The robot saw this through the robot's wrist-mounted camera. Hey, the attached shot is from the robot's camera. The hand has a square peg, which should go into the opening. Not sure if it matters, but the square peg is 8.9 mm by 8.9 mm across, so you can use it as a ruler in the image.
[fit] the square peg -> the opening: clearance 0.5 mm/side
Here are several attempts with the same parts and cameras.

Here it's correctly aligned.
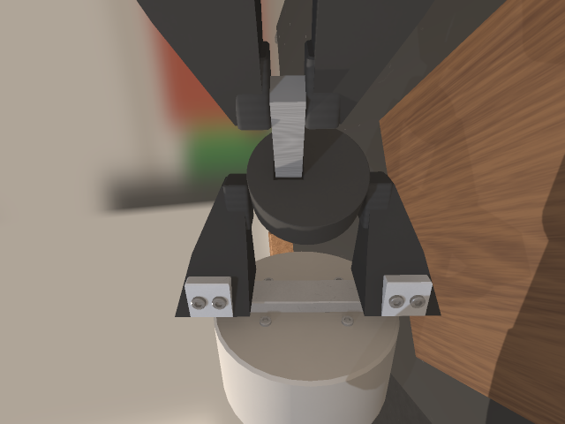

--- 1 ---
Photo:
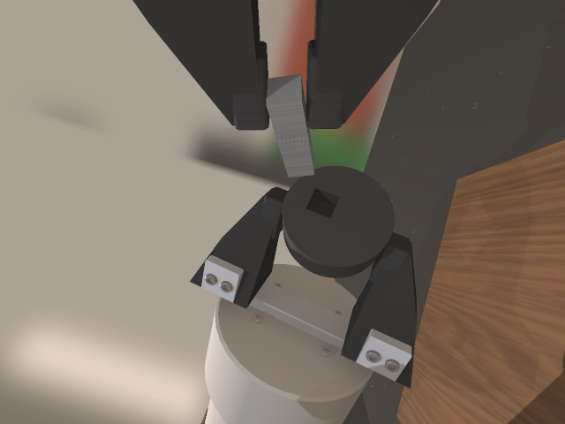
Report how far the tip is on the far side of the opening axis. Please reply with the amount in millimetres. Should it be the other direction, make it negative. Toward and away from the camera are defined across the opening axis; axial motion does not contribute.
3.9
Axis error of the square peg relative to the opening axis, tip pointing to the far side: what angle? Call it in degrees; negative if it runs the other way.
2
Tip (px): (301, 165)
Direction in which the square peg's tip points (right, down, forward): [0.18, 0.42, 0.89]
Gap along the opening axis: 17.8 mm

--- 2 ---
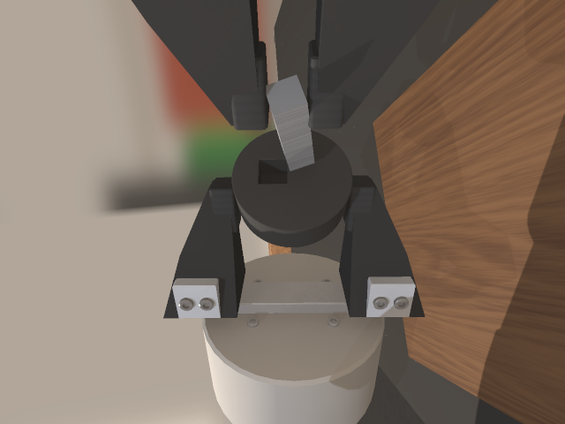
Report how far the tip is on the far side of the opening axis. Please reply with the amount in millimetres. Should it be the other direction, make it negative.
3.6
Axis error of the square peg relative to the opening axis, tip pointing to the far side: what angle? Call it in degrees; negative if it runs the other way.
9
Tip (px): (298, 156)
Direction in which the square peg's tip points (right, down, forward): [0.14, 0.28, 0.95]
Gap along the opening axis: 3.3 mm

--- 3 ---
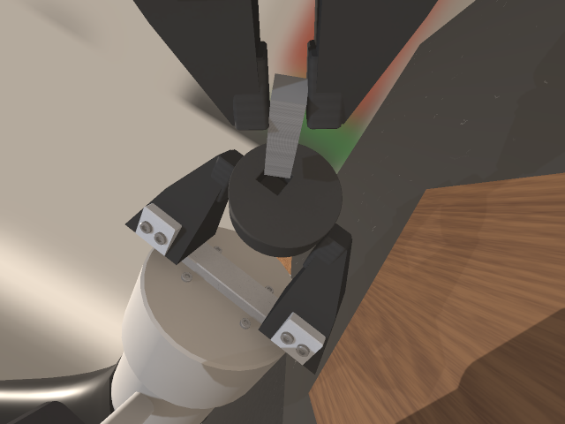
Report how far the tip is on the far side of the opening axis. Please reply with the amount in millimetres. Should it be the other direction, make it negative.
0.3
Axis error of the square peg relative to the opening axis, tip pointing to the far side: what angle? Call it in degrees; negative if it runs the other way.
-5
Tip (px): (278, 165)
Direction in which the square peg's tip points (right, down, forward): [-0.10, 0.43, 0.90]
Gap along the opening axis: 9.0 mm

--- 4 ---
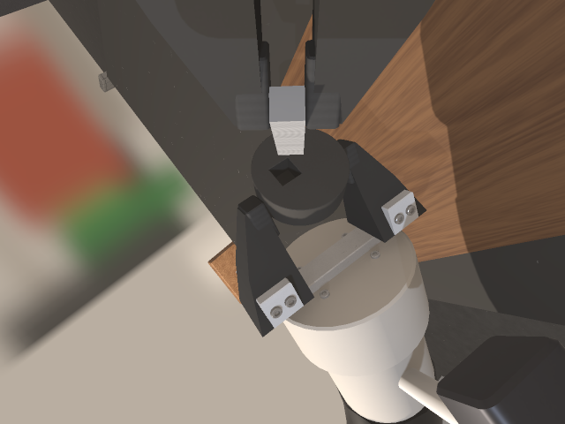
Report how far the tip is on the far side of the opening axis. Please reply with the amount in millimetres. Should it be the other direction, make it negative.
-4.0
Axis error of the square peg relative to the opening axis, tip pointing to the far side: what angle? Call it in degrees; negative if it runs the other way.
21
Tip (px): (290, 142)
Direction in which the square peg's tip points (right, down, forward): [0.05, 0.06, 1.00]
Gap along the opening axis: 24.9 mm

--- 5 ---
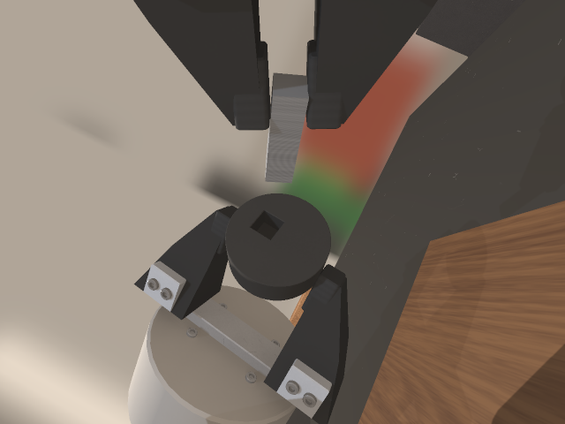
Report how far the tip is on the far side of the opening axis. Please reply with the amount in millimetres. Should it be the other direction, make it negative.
3.8
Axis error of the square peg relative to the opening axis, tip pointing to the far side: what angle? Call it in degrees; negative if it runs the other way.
1
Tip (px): (278, 171)
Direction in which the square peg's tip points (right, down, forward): [-0.10, 0.53, 0.84]
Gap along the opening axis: 28.7 mm

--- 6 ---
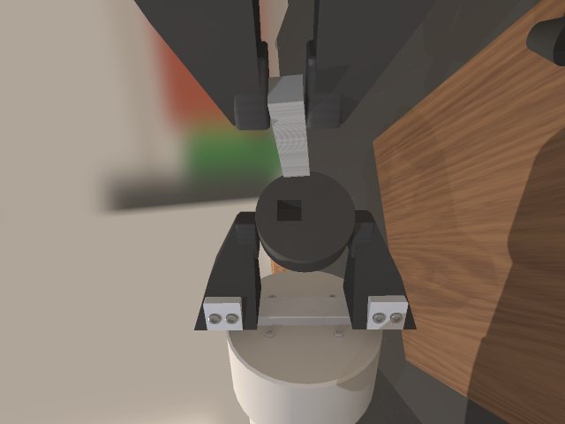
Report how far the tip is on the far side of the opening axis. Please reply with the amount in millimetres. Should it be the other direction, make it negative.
2.2
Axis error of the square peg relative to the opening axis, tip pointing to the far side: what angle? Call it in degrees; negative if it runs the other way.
0
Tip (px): (296, 165)
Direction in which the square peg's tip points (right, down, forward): [0.12, 0.42, 0.90]
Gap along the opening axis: 30.2 mm

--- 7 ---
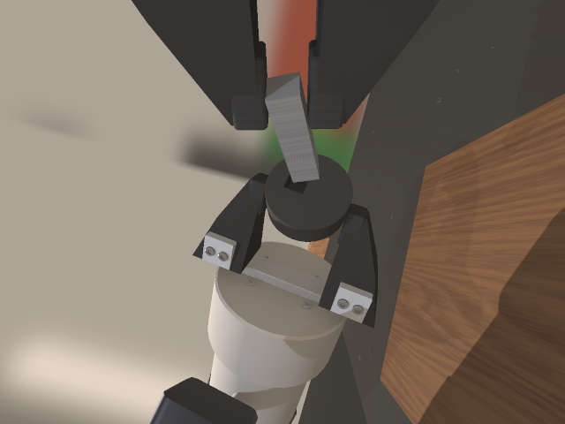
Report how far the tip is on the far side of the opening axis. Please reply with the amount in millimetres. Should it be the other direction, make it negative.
-21.3
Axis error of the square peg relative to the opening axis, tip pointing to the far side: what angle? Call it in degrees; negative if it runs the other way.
-5
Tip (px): (305, 170)
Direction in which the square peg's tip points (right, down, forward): [0.23, 0.51, 0.83]
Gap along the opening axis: 43.4 mm
